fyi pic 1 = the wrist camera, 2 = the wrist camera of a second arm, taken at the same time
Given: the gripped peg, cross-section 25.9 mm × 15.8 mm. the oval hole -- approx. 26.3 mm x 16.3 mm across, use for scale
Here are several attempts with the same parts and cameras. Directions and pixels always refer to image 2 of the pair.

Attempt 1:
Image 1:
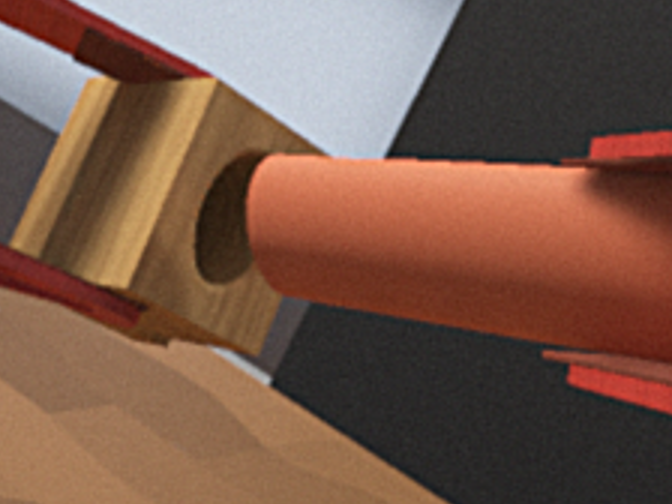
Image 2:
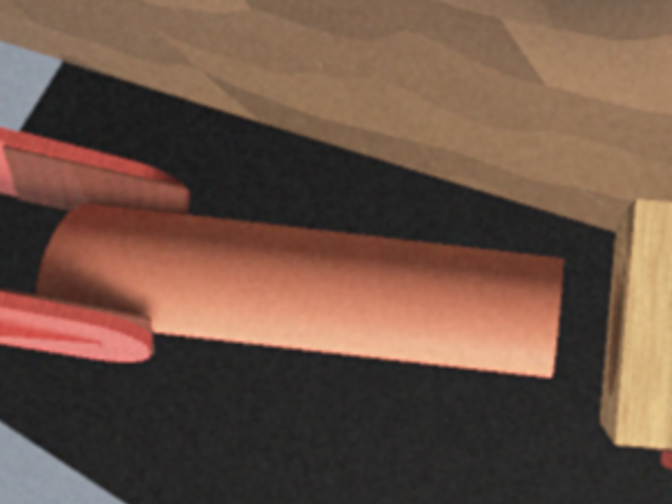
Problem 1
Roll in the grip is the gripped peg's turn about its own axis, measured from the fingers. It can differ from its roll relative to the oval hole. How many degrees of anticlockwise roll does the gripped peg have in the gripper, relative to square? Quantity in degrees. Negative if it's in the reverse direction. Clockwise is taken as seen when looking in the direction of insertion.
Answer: 18
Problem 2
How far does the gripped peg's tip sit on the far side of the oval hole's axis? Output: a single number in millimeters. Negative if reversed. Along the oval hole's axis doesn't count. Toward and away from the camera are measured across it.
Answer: 2.2
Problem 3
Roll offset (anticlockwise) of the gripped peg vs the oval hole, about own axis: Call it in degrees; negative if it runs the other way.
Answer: 40
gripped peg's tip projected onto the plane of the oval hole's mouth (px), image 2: [615, 321]

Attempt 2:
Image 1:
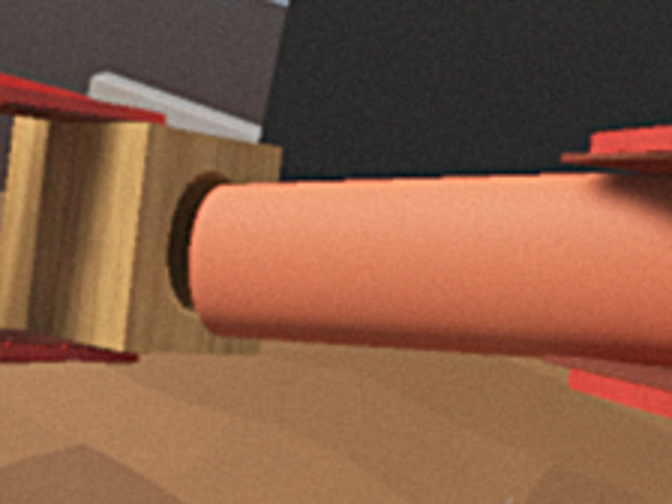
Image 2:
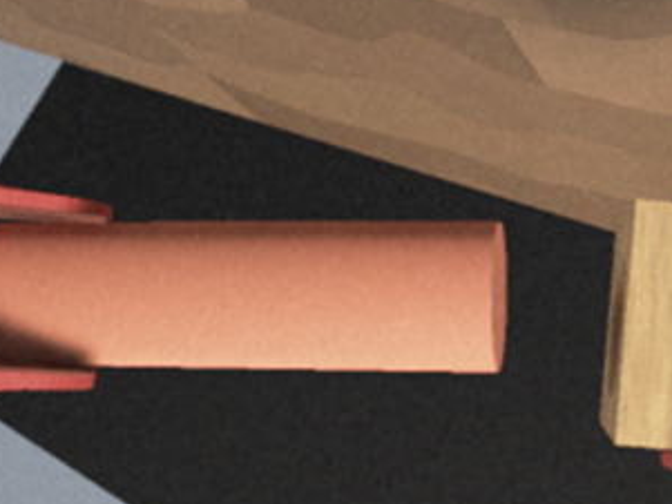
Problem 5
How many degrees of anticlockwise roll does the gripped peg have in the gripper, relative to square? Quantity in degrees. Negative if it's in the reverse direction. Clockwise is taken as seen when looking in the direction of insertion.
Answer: 0
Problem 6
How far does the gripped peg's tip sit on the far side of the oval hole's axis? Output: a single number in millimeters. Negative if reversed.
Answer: -12.2
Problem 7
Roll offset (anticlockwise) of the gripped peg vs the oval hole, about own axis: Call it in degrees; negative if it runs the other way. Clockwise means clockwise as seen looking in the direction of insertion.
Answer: 1
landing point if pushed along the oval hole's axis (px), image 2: [624, 307]
